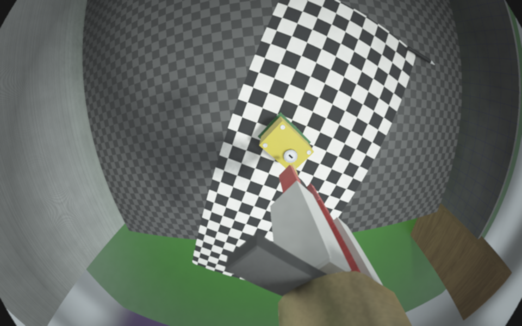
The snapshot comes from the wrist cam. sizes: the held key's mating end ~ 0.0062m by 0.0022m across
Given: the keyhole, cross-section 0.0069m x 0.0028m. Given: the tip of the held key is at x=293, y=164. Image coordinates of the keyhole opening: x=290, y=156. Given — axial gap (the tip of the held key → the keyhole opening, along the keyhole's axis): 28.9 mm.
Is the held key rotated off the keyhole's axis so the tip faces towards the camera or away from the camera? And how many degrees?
Can't tell exactly from this view: somewhere between 19° towards and 10° away. A closer look or another angle would help.
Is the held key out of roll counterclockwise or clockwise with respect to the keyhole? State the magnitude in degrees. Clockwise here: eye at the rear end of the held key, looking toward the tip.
Unclear from this view: somewhere between 22° clockwise and 30° counterclockwise. A closer look or another angle would help.
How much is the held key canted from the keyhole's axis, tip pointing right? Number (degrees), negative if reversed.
0
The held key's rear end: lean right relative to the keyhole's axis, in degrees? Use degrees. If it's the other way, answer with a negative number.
0
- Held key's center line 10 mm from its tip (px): x=294, y=168
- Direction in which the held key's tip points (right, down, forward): [0.05, -0.37, 0.93]
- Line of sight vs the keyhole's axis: 21°
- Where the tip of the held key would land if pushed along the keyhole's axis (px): x=290, y=156
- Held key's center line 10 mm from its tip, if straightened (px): x=294, y=168
